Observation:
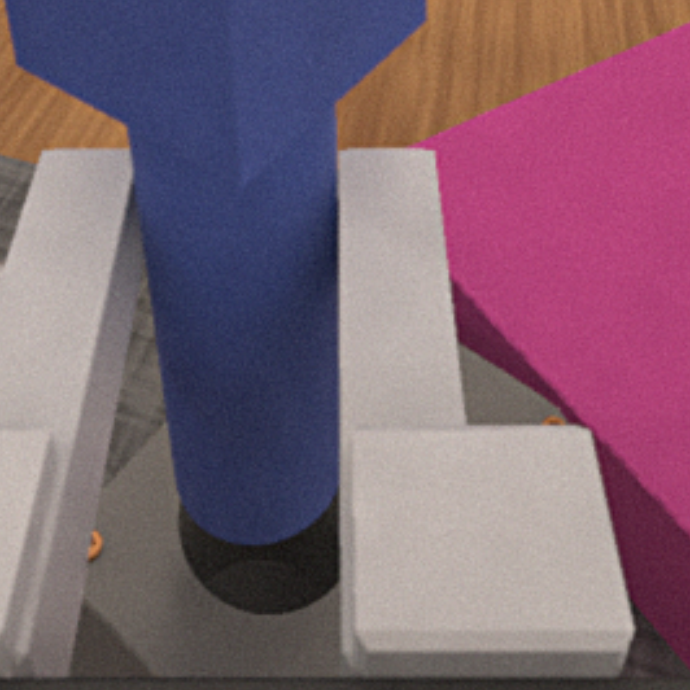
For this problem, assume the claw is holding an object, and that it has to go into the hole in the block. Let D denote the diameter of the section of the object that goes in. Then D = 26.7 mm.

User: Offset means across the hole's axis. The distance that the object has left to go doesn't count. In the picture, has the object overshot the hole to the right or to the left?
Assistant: It has overshot to the left.
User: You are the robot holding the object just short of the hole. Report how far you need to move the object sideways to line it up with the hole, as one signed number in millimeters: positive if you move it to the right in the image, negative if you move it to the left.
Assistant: +2.5 mm
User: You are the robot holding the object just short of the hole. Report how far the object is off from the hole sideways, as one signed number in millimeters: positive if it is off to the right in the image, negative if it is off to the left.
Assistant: -2.5 mm
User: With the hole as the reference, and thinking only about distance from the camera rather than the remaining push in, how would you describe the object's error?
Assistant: Closer to the camera than the target
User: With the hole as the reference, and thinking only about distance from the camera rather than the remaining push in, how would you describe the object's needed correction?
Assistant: Further from the camera
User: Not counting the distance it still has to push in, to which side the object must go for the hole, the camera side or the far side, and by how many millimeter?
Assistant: To the far side, 1.5 mm.
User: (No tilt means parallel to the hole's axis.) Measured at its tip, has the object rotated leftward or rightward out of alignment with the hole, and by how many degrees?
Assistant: Rightward, 6°
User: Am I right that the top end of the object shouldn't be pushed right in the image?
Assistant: No
